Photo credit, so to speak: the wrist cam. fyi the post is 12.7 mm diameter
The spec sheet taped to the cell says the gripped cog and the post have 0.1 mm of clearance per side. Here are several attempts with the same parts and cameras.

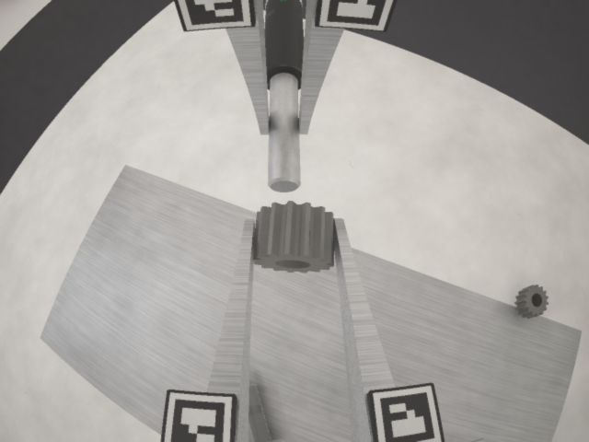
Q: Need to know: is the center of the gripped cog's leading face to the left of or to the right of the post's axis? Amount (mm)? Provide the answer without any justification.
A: Right, 4 mm

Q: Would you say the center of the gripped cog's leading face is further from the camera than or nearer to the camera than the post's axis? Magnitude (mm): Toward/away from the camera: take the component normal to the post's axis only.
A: Further, 5 mm

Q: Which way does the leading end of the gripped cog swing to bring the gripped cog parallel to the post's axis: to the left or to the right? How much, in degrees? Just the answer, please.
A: Left, 4°
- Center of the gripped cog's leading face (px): (295, 217)
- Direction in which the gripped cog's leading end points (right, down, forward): [0.06, -0.94, 0.35]

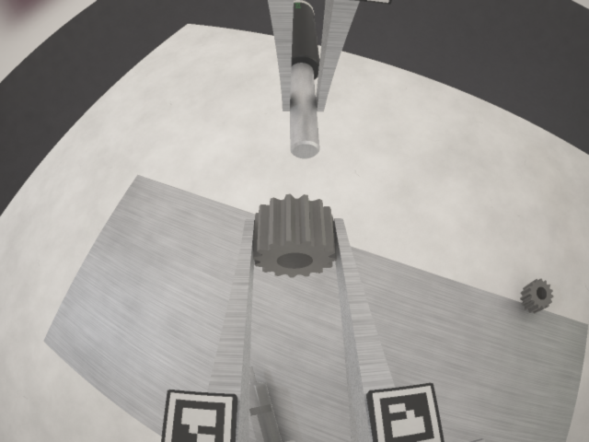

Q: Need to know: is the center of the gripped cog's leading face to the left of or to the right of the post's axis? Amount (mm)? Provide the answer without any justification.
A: Left, 5 mm

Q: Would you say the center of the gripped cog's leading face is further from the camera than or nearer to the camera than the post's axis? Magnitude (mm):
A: Further, 1 mm

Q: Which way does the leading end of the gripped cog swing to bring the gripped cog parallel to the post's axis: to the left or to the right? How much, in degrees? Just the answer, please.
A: 0°
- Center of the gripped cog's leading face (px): (293, 217)
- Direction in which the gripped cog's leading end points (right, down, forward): [-0.01, -0.84, 0.54]

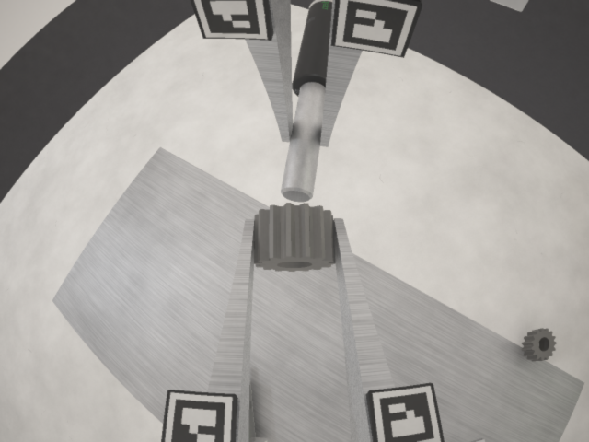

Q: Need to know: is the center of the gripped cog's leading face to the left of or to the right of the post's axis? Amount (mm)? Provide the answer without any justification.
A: 0 mm

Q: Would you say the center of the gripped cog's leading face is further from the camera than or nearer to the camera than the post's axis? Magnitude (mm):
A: Further, 2 mm

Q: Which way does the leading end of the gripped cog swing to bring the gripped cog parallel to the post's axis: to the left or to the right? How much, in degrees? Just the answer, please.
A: Right, 10°
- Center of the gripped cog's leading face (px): (293, 216)
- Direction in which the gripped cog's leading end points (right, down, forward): [-0.01, -0.95, 0.31]

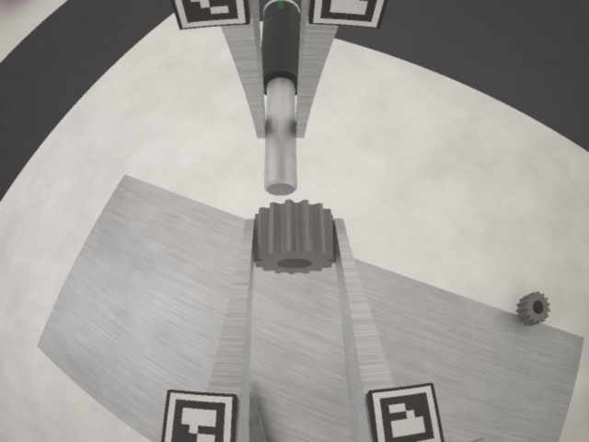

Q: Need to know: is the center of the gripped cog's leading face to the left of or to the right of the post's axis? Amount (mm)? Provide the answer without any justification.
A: Right, 5 mm

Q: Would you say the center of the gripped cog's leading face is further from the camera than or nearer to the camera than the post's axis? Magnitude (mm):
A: Further, 6 mm

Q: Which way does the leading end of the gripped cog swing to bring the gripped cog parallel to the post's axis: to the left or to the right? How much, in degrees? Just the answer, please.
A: 0°
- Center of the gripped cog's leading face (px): (293, 217)
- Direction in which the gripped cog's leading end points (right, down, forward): [-0.01, -0.92, 0.40]

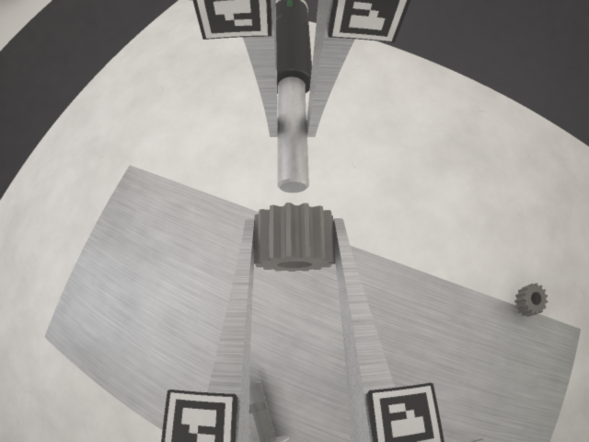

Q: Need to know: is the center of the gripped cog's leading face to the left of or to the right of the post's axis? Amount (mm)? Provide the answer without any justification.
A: 0 mm

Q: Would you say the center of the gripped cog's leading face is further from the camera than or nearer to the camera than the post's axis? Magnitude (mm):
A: 0 mm

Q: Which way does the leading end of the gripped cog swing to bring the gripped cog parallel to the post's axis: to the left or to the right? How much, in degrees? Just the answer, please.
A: 0°
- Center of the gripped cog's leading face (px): (293, 216)
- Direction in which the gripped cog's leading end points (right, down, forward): [-0.01, -0.95, 0.31]
